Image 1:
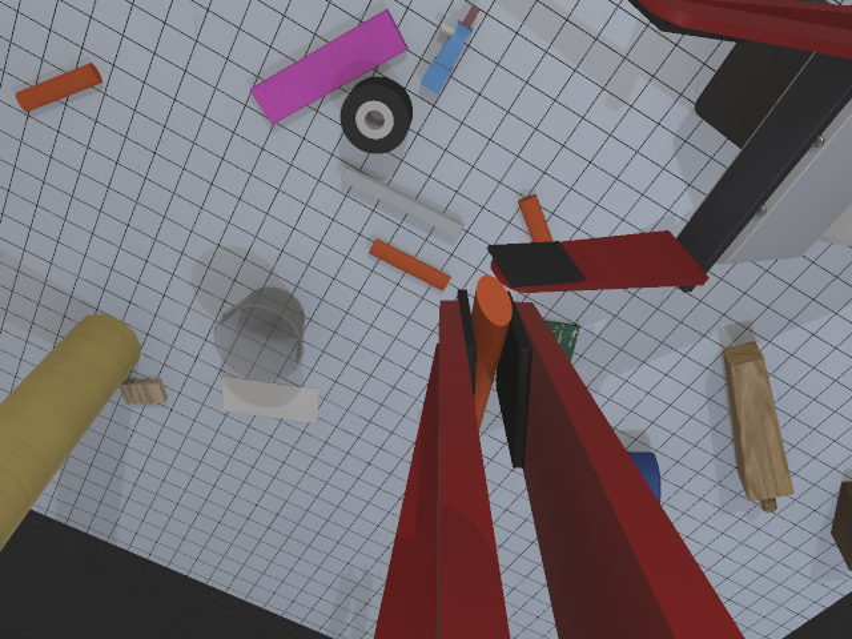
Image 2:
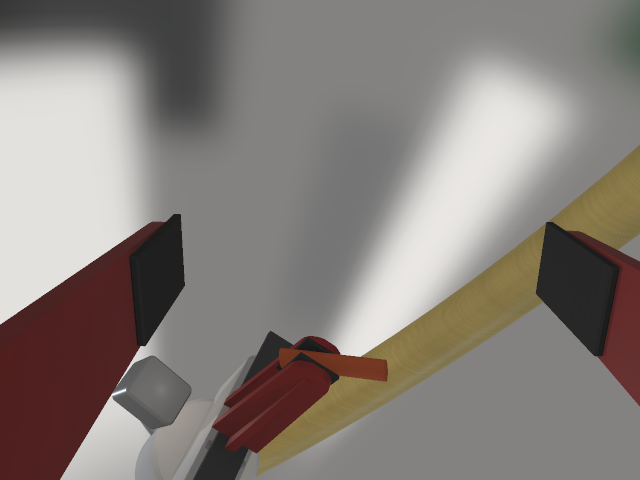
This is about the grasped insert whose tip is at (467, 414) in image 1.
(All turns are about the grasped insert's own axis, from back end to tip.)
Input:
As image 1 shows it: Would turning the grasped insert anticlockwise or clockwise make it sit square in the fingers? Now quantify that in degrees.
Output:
Clockwise, 16 degrees

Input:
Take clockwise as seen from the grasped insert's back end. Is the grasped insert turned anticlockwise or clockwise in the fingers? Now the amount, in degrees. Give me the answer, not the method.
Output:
Anticlockwise, 16 degrees

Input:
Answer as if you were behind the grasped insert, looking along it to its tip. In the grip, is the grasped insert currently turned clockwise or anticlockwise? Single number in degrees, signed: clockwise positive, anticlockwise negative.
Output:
-16

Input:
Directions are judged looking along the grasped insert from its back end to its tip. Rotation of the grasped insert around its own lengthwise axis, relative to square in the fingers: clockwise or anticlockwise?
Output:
Anticlockwise

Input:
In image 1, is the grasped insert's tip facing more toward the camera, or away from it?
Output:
Away
